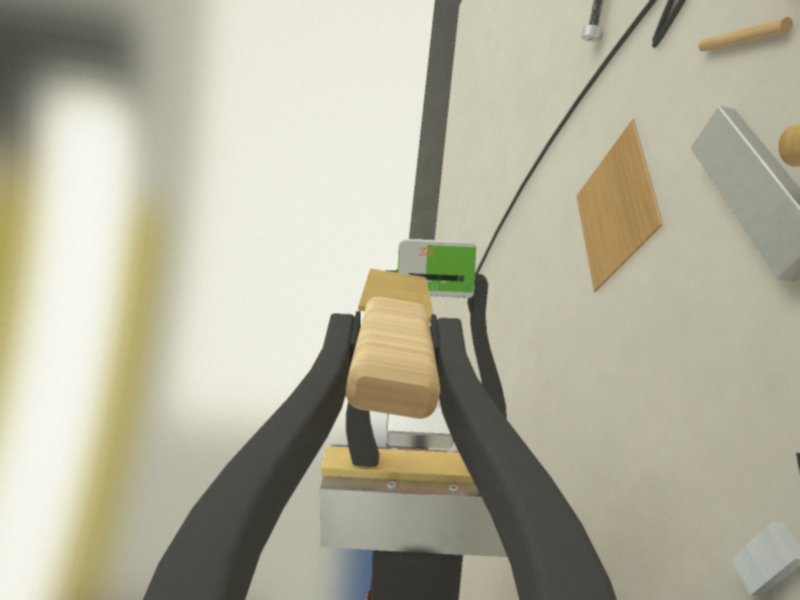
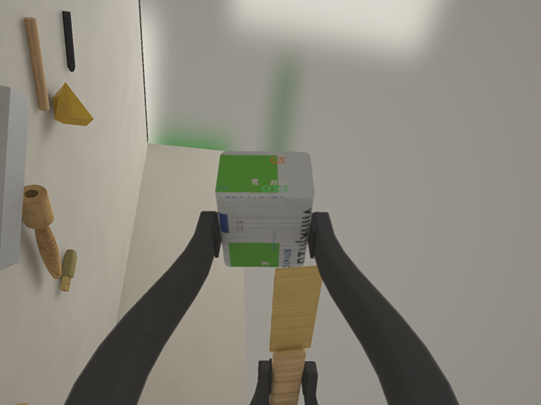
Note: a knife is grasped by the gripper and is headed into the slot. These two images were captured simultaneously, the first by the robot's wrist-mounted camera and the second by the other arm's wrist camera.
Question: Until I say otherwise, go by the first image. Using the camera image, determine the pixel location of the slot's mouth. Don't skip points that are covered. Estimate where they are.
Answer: x=436, y=277
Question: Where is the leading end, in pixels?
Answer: x=397, y=273
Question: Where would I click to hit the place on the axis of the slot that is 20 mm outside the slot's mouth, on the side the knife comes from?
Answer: x=438, y=277
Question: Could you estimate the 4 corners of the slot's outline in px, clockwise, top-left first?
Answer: x=408, y=272, x=464, y=275, x=464, y=281, x=408, y=279
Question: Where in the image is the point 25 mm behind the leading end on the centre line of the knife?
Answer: x=397, y=285
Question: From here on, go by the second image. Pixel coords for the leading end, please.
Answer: x=299, y=267
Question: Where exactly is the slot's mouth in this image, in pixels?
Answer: x=264, y=251
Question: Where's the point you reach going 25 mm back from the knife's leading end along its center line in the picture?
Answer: x=295, y=300
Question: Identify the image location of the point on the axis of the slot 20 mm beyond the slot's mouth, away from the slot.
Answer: x=264, y=275
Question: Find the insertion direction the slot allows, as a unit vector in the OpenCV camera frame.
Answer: [0.02, -0.68, -0.73]
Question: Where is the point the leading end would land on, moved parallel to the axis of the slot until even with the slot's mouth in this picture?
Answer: x=302, y=250
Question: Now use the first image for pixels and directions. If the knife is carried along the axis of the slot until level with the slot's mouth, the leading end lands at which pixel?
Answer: x=398, y=273
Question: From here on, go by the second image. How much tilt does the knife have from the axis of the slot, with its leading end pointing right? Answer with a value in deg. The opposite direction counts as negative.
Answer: +1
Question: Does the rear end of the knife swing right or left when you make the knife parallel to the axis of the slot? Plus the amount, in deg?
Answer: Right, 1 deg
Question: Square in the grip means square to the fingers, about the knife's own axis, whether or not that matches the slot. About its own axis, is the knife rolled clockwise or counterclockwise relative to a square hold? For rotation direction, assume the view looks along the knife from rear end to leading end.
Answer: Clockwise
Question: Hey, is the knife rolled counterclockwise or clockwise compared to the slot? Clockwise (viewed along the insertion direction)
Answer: Clockwise
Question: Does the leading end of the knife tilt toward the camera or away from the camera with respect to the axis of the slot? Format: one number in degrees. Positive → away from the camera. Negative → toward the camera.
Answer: +11
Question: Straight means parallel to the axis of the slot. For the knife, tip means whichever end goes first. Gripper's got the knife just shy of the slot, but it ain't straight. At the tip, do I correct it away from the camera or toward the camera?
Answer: Toward
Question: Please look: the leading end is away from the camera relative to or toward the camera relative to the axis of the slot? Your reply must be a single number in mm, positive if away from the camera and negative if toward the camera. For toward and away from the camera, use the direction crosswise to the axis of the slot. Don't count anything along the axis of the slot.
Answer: +2
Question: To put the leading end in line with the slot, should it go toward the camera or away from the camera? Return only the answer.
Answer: Toward
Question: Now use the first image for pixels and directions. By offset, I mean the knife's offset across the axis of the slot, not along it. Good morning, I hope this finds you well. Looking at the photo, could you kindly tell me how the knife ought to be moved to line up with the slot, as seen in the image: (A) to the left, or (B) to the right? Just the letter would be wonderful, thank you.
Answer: B
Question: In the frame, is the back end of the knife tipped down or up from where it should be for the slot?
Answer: down
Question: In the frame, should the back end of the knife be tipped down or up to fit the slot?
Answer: up
